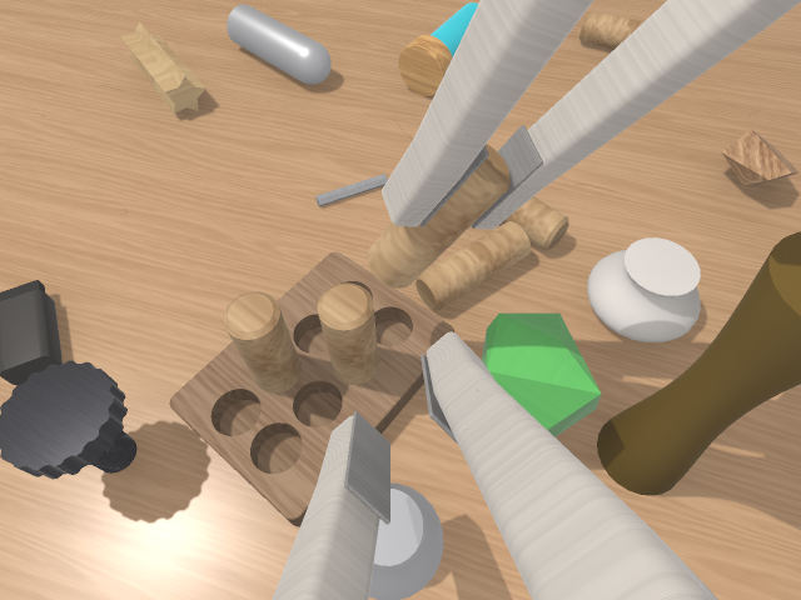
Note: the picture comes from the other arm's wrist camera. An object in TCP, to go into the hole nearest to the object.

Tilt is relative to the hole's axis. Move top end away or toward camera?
away
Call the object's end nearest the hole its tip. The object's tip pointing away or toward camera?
away
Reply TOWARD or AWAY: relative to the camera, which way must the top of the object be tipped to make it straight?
AWAY
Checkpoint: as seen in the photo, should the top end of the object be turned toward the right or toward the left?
left
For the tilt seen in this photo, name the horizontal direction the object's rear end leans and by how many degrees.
Right, 30°
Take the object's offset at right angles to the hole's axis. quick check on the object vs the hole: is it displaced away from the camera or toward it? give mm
toward the camera, 1.8 mm
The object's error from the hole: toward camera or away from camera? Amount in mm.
Toward camera, 1.8 mm.
